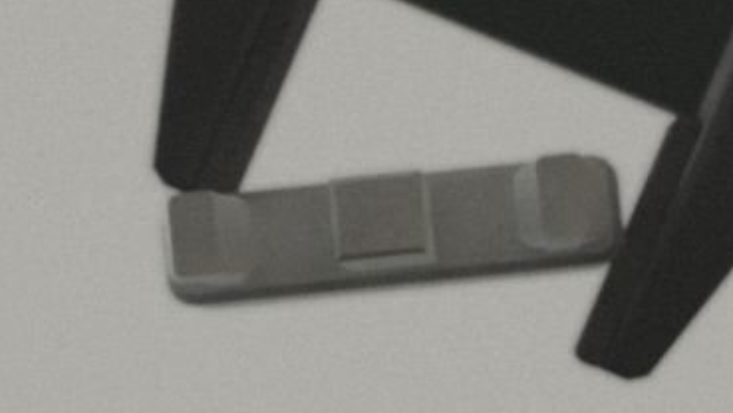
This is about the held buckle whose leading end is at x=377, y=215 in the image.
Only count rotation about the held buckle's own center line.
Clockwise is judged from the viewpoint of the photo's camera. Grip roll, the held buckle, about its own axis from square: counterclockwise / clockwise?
Counterclockwise
